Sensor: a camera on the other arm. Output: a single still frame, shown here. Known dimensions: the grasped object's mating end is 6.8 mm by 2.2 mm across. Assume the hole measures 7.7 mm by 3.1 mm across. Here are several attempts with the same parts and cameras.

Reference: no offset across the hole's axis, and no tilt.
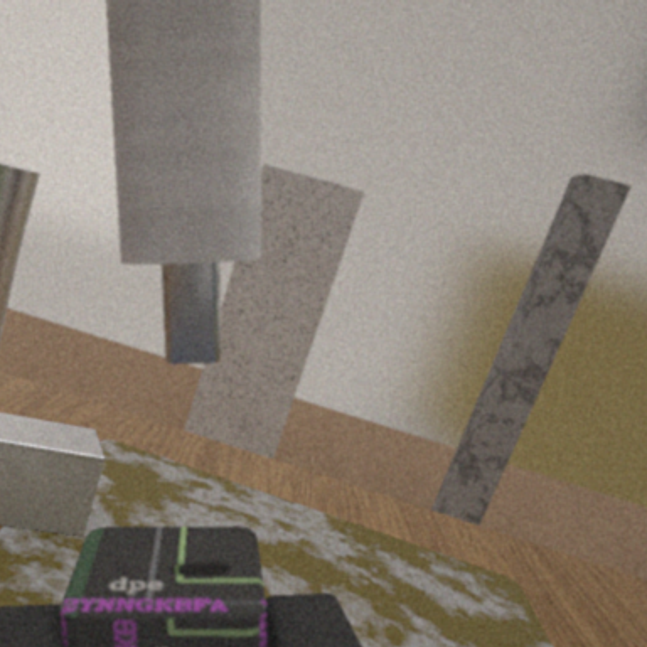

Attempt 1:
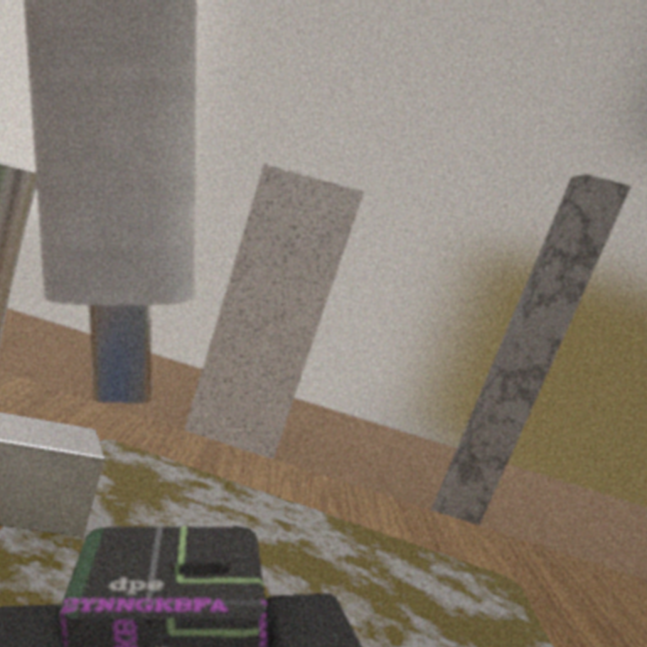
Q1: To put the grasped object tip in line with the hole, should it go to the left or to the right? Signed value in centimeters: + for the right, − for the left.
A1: 0.84
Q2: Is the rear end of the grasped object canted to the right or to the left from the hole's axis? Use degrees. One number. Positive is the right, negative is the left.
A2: 2
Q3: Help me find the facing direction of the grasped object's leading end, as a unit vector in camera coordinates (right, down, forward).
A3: [0.01, 0.93, 0.36]

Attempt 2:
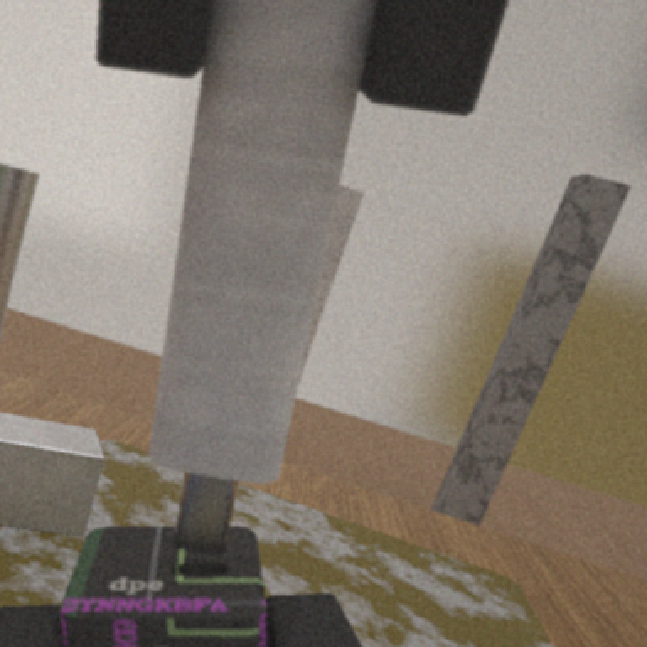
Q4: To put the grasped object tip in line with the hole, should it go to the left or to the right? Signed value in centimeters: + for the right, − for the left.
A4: 0.00
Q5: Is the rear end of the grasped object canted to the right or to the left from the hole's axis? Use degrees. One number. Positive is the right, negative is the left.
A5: 10
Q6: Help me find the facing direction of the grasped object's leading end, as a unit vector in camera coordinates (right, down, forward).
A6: [-0.13, 0.94, 0.32]

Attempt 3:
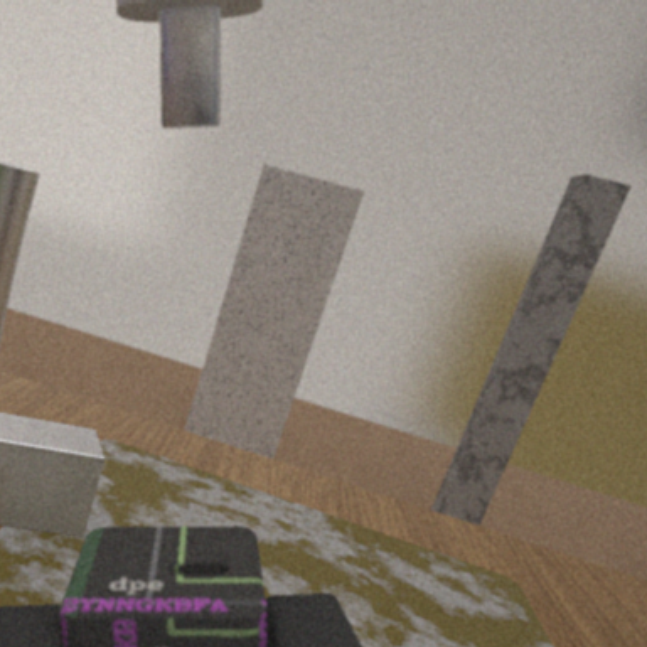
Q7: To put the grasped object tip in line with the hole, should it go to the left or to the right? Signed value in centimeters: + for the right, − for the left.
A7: -0.05
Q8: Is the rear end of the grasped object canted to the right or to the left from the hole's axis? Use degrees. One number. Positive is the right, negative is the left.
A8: 1
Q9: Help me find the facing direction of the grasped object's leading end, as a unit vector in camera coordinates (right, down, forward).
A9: [0.03, 0.96, 0.26]

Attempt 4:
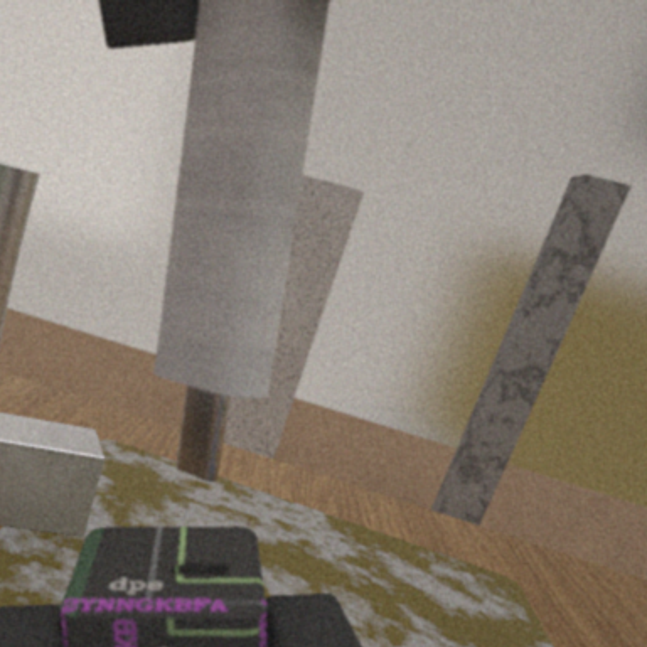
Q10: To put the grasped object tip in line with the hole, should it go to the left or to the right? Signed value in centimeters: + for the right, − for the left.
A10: 0.01
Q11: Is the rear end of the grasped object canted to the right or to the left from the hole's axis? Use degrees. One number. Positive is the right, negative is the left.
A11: 9
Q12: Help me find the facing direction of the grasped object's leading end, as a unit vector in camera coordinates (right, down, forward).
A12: [-0.12, 0.97, 0.20]

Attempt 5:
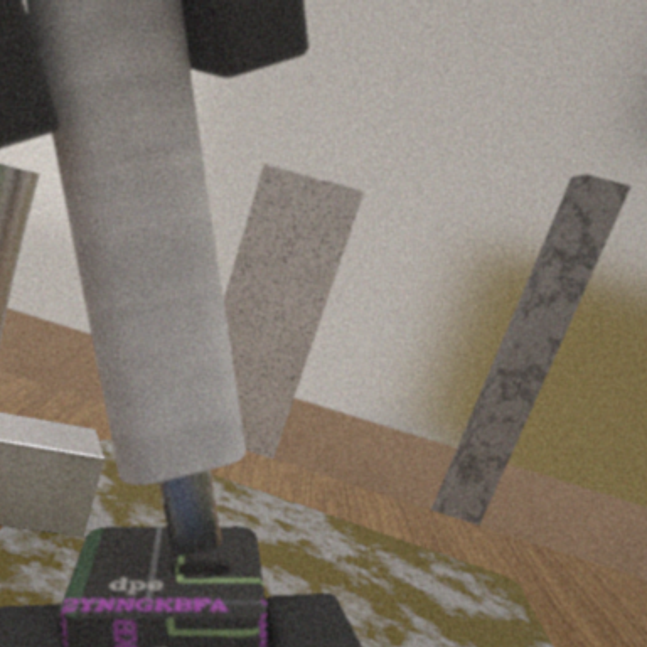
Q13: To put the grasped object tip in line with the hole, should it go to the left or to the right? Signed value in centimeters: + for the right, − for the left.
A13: 0.03
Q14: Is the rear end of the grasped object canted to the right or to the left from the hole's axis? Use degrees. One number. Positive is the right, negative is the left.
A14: -7
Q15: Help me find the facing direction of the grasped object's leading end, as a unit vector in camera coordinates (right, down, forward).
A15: [0.17, 0.95, 0.27]

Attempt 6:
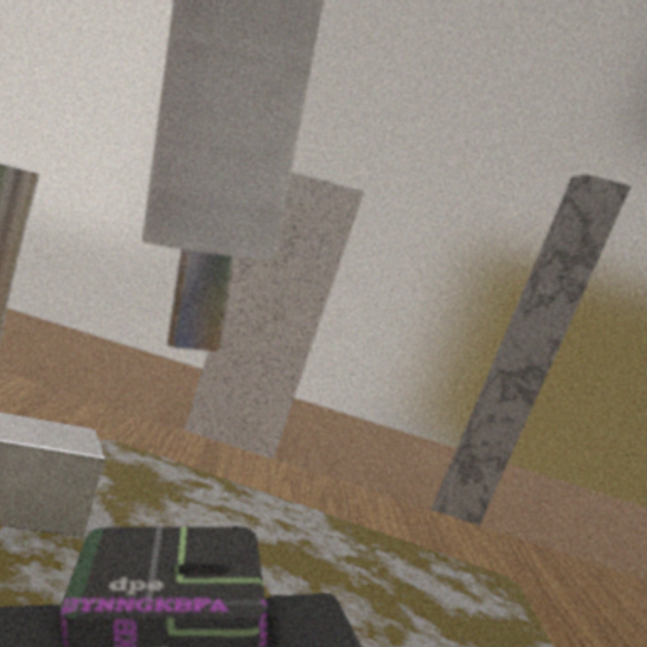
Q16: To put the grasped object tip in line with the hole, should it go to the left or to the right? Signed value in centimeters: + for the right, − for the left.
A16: 0.00
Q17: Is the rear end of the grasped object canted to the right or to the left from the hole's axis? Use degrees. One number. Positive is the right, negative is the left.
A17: 11
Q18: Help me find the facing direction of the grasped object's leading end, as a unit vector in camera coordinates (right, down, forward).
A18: [-0.14, 0.94, 0.30]

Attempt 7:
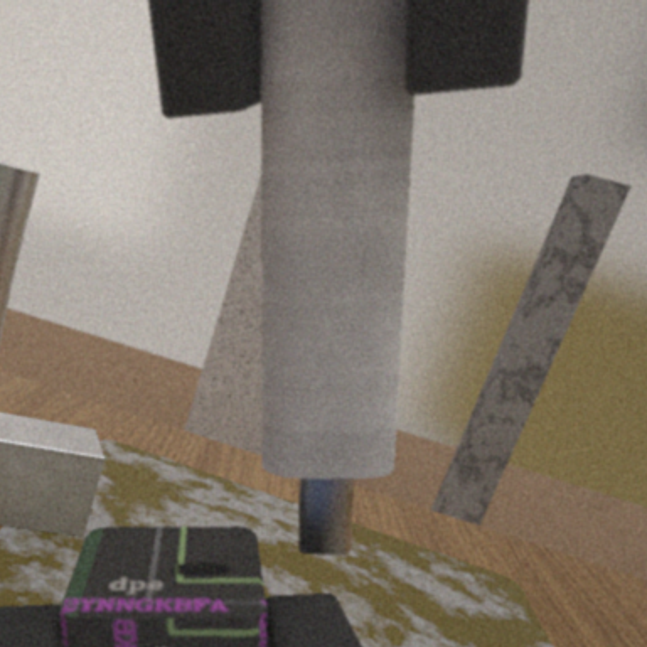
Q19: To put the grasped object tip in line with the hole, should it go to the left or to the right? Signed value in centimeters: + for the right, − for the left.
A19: -1.60
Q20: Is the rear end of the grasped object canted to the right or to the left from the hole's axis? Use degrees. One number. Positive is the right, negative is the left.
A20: 0
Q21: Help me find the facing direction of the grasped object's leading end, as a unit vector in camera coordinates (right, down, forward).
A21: [0.04, 0.96, 0.28]
